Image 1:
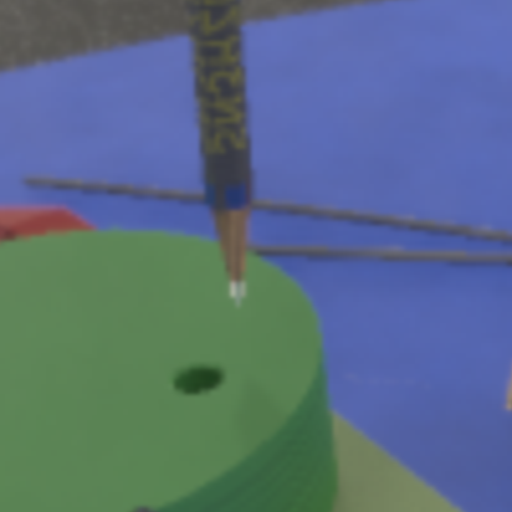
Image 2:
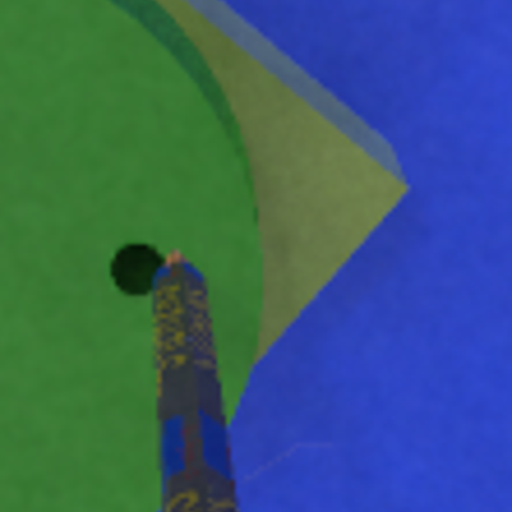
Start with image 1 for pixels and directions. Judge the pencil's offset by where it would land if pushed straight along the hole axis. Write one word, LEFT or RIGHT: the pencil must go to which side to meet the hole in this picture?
LEFT
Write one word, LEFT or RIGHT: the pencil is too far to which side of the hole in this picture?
RIGHT
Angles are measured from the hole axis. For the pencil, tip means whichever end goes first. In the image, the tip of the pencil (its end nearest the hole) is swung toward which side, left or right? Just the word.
left
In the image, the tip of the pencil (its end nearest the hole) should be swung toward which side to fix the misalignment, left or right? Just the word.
right
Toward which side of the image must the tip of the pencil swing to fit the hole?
Right
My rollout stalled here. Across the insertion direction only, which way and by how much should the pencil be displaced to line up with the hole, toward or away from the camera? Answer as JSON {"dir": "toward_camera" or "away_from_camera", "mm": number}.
{"dir": "toward_camera", "mm": 3.0}
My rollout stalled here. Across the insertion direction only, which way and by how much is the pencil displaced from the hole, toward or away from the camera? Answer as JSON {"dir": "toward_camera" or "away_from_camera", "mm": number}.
{"dir": "away_from_camera", "mm": 3.0}
